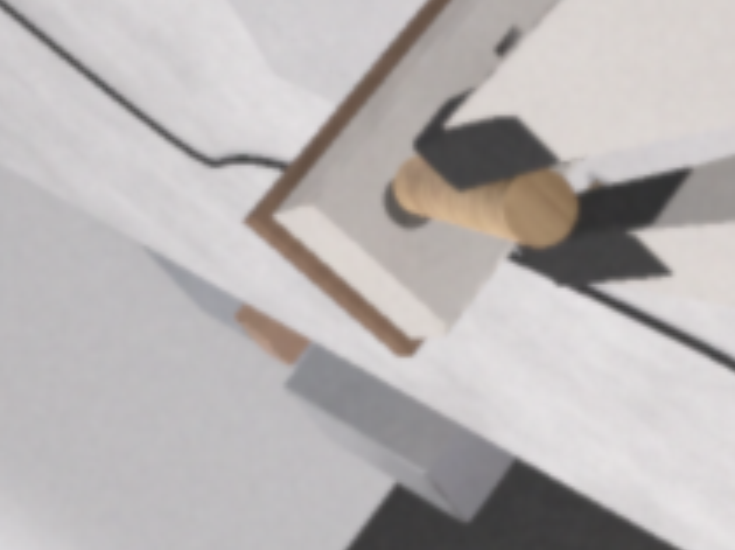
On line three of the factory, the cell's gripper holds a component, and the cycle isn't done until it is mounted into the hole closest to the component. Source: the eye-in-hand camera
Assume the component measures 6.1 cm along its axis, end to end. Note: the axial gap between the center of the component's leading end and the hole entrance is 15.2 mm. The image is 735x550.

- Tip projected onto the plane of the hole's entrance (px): [391, 194]
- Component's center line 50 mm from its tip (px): [513, 202]
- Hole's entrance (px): [410, 200]
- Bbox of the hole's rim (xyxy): [383, 172, 436, 229]
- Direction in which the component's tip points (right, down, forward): [-0.28, -0.19, 0.94]
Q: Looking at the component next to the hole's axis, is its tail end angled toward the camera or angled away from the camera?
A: Toward
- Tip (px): [422, 184]
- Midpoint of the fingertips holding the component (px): [505, 195]
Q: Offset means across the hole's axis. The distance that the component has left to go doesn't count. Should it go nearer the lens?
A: No
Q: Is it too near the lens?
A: Yes
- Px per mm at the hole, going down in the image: 5.7
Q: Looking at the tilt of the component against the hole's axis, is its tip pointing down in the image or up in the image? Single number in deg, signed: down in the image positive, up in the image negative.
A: -7
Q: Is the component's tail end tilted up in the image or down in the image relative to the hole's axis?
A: Down
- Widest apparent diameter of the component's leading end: 58 px
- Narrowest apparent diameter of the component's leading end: 56 px
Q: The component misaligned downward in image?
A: No
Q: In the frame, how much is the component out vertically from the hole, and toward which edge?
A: 2.0 mm, toward the top edge
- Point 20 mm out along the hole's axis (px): [453, 188]
